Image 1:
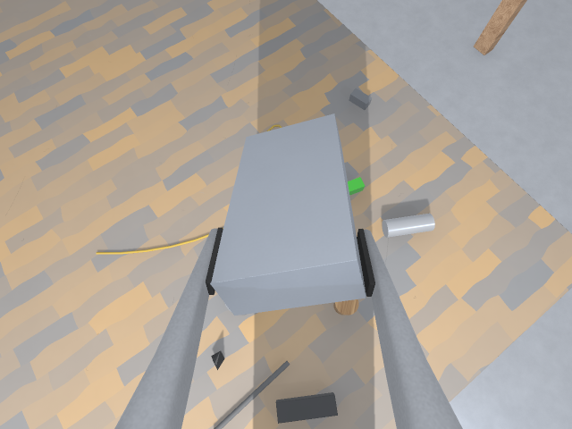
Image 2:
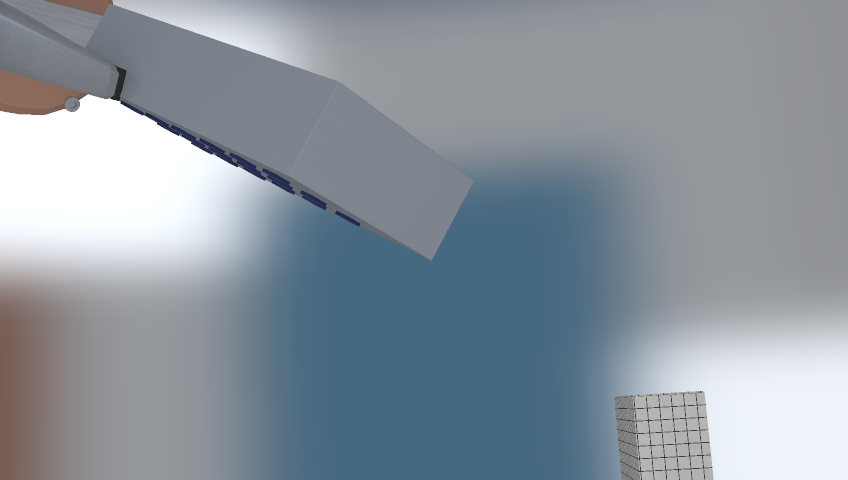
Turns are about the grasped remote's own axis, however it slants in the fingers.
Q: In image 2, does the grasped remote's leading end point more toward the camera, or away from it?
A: toward
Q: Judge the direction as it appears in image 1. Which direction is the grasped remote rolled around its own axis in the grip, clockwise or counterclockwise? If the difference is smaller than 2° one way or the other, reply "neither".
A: counterclockwise
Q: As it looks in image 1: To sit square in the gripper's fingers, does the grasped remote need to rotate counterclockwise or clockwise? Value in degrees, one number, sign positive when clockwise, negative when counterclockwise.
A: 16.8
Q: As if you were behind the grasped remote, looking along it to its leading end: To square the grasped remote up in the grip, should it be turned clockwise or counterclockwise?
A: clockwise
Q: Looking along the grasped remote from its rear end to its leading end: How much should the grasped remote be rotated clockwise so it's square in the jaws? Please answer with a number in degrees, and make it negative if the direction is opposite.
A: 16.8
